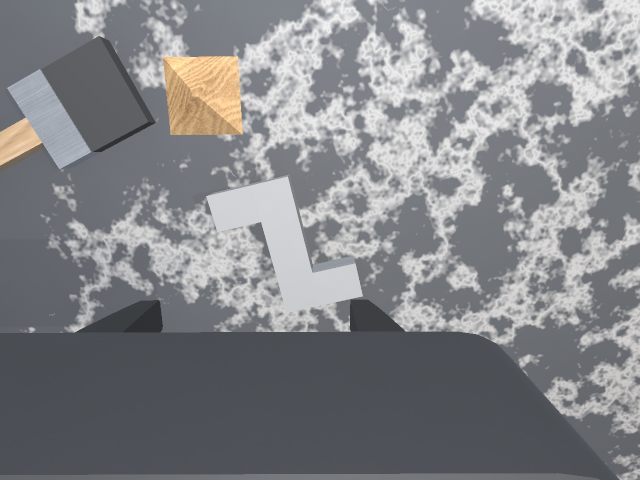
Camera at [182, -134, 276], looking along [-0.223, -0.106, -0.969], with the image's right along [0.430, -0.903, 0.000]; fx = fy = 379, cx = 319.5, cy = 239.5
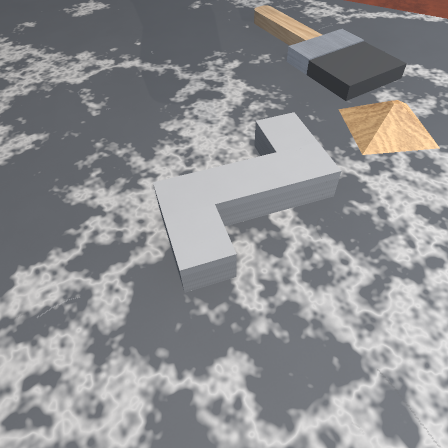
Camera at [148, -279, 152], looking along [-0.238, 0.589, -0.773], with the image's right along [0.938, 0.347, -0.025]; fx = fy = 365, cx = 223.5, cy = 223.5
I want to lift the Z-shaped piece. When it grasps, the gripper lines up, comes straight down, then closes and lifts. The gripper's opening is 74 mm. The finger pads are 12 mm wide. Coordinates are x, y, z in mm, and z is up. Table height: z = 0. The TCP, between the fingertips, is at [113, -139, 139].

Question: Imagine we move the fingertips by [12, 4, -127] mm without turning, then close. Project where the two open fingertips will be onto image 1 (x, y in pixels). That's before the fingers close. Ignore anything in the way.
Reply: [234, 219] and [338, 219]

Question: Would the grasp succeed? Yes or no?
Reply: No

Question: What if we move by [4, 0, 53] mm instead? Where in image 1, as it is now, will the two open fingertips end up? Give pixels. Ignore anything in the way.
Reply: [83, 390] and [373, 389]

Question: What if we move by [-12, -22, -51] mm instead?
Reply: [231, 308] and [369, 308]
